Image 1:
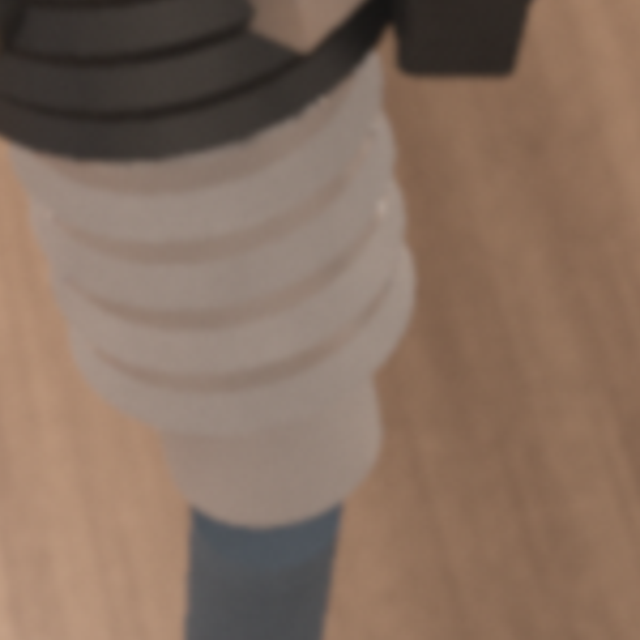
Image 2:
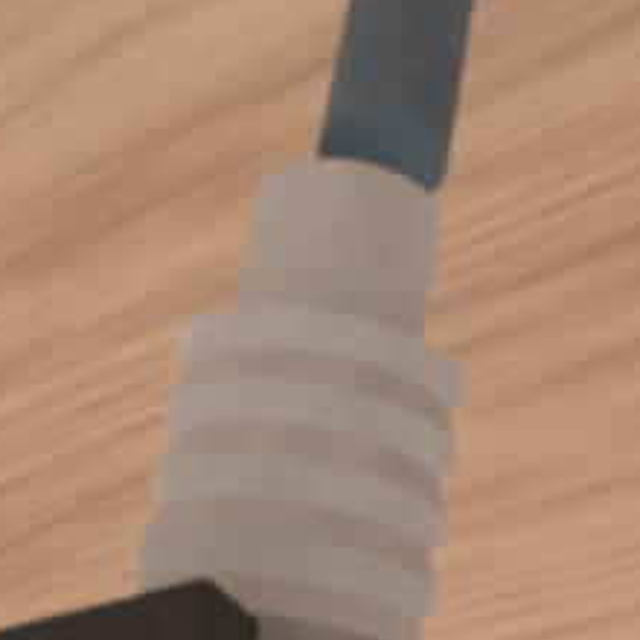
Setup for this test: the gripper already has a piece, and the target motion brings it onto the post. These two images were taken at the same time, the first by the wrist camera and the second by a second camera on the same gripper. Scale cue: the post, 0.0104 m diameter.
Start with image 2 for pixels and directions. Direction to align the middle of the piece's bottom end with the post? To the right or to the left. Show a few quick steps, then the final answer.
Leading end at [349, 203], post at [382, 159]
Gap along the axis ≈ 4.1 mm
Pushed straight on, it lands at [357, 164]
Its miss has a component of 23.8 px to the left
Scale that way ≈ 12.66 px/mm
Offset = 23.8 / 12.66 = 1.9 mm
Answer: right

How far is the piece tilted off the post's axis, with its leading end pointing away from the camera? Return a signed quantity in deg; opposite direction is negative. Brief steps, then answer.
If it were straight, the piece would be seen about 49° from end-on
It's seen about 63° from end-on
Its back end leans 63 - 49 = 14° further from the camera, so its leading end points nearer to the camera
Answer: -14

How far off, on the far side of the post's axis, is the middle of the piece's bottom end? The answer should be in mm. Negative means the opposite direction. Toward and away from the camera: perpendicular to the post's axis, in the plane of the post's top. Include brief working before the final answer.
Image 2: leading end at [349, 203], post at [382, 159]
Image 1: leading end at [274, 444], post at [266, 503]
Let g be the gap along the axis, d the offset away from image 2's camera, and s the offset to the right in image 2
s ≈ -1.9 mm
In image 2 it looks 3.7 mm out along the axis: 0.74 g + 0.67 d + 0.01 s = 3.7
In image 1 it looks 0.1 mm across the axis (right is positive): -0.85 d - 0.52 s = 0.1
Solving: g = 4.1 mm, d = 1.0 mm
Answer: +1.0
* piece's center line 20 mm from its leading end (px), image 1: [223, 232]
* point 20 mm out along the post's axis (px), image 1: [284, 330]
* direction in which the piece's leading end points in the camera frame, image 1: [0.19, 0.60, 0.78]
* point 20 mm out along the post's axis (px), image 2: [344, 363]
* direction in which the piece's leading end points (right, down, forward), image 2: [0.15, -0.94, 0.29]
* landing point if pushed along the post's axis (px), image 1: [270, 477]
